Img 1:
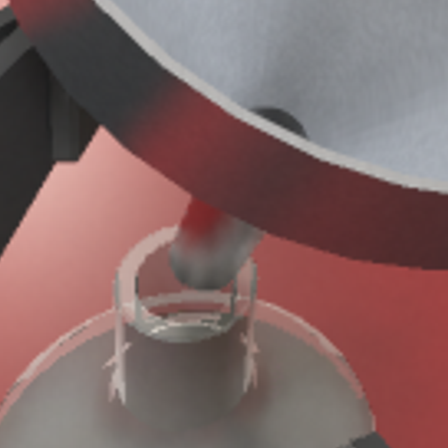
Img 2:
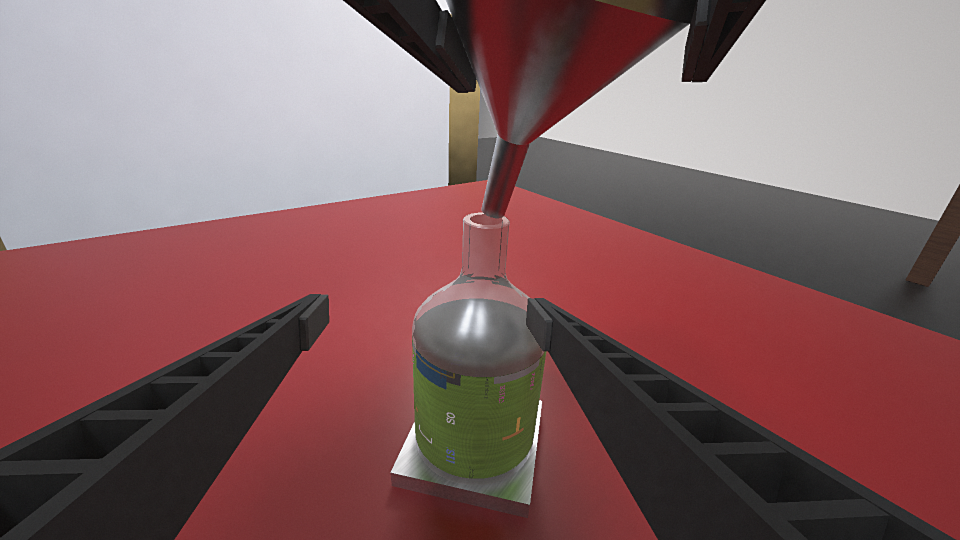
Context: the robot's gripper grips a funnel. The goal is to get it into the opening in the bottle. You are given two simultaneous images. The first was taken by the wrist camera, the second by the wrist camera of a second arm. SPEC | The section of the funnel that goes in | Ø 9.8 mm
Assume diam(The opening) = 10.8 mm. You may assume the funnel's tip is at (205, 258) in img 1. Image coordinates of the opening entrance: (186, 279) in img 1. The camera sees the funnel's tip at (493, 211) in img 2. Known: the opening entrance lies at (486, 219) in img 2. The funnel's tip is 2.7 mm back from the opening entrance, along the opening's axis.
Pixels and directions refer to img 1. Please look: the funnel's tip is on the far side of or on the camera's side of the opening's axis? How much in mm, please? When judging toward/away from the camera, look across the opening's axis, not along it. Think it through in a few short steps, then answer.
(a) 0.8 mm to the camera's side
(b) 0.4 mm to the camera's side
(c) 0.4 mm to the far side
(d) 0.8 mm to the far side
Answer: Img 1: tip at (205, 258), opening at (186, 279)
Img 2: tip at (493, 211), opening at (486, 219)
Let g be the gap along the axis, d the offset away from img 1's camera, and s the offset to the right in img 1
s ≈ 1.9 mm
In img 1 it looks 2.1 mm out along the axis: 0.57 g + 0.82 d - 0.01 s = 2.1
In img 2 it looks 2.6 mm out along the axis: 0.95 g + 0.32 d - 0.07 s = 2.6
Solving: g = 2.6 mm, d = 0.8 mm
Final answer: d

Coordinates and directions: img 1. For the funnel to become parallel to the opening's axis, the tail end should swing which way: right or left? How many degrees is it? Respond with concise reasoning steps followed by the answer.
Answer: Tip at (205, 258)
30 mm back along its center line: (282, 117)
If it were straight, that would be at (211, 72)
The difference has a component of 71.6 px right
At about 10.72 px/mm, that's 71.6 / 10.72 = 6.7 mm
Its tail end leans asin(6.7 / 30) = 13° that way, so its tip points left
Final answer: Left, 13°

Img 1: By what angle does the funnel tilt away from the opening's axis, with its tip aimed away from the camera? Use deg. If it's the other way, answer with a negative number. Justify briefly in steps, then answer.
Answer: Tip at (205, 258)
30 mm back along its center line: (282, 117)
If it were straight, that would be at (211, 72)
The difference has a component of 37.4 px towards the camera
At about 7.88 px/mm, that's 37.4 / 7.88 = 4.7 mm
Its tail end leans asin(4.7 / 30) = 9° that way, so its tip points away from the camera
Final answer: +9
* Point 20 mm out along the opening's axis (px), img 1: (189, 163)
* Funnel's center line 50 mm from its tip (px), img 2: (541, 43)
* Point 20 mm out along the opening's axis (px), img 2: (489, 157)
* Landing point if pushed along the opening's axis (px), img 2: (492, 219)
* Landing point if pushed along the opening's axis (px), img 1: (204, 272)
